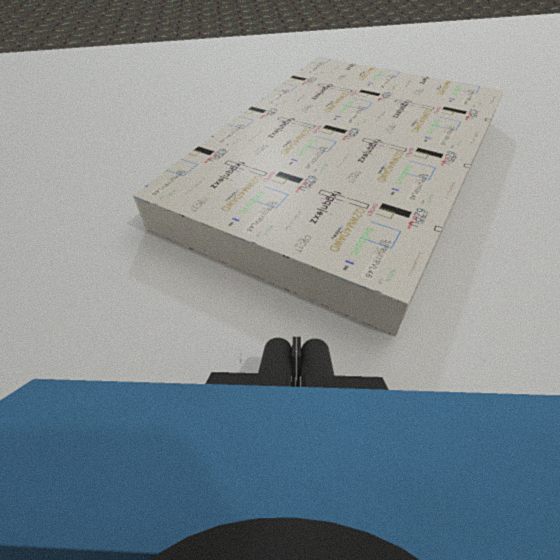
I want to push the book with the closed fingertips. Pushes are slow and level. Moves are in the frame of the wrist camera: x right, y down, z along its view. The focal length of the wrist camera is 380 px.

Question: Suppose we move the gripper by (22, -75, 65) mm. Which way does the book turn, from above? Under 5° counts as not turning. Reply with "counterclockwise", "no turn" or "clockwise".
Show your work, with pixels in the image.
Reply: The push goes from (296, 350) to (331, 193).
In the image, it goes mostly up.
The center of mass is at (344, 152). Projected to the push's height, it's at (344, 147).
The push's line passes through the center of mass.
Pushing up, through the center of mass, slides it with almost no turn.
Answer: no turn

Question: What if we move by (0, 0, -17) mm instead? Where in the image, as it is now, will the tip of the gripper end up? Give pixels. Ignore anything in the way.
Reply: (298, 359)

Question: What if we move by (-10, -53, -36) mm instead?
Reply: (268, 189)

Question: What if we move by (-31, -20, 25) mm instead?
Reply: (224, 295)

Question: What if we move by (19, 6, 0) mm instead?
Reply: (344, 366)
